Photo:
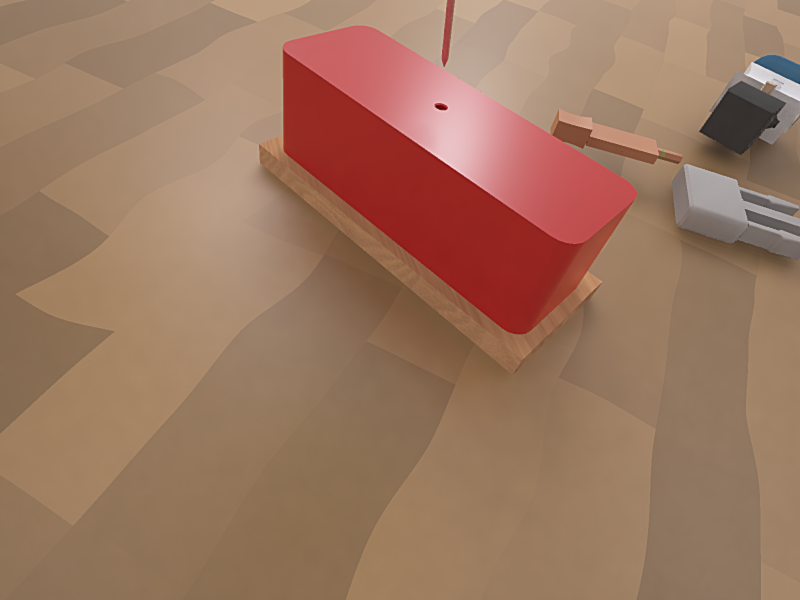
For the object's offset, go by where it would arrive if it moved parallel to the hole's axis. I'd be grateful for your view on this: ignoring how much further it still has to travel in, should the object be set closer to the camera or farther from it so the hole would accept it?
closer

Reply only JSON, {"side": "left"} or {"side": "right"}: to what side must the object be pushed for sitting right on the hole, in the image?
{"side": "right"}

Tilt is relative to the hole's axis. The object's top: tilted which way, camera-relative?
Toward the camera.

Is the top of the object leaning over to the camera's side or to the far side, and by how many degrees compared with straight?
To the camera's side, 21 degrees.

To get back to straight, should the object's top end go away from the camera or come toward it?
Away

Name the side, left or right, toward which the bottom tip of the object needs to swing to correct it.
left
